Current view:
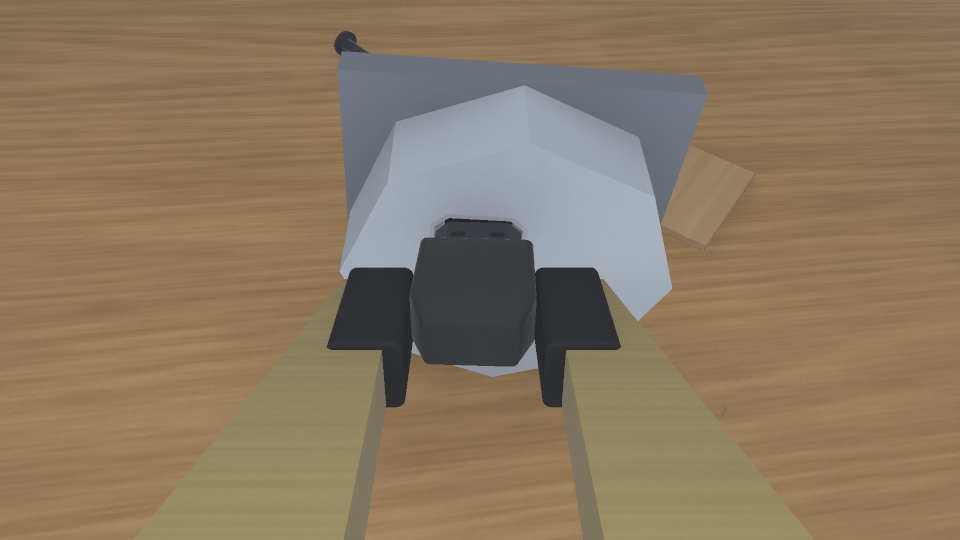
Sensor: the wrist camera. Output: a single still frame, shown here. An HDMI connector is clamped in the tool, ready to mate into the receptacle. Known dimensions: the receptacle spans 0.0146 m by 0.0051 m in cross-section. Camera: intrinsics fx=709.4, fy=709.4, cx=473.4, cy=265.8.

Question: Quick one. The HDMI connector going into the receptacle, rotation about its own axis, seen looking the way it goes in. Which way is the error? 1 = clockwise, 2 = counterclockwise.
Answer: 2
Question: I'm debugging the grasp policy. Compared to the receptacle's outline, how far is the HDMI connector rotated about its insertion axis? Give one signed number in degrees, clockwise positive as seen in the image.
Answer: -4°
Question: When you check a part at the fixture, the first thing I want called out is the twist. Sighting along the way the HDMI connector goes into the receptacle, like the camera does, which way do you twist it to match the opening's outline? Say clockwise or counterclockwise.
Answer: clockwise
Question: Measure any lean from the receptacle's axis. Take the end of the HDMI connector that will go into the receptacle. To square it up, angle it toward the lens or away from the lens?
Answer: Toward the lens
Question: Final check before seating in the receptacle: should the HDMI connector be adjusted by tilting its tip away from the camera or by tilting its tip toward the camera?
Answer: It should be adjusted by tilting its tip 14° toward the camera.
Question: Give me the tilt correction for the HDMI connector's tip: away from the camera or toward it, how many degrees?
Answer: Toward the camera, 14°
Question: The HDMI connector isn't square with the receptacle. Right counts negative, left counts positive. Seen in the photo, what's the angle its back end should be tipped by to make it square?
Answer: -2°
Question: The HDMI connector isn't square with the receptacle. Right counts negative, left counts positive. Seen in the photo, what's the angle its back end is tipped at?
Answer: 2°
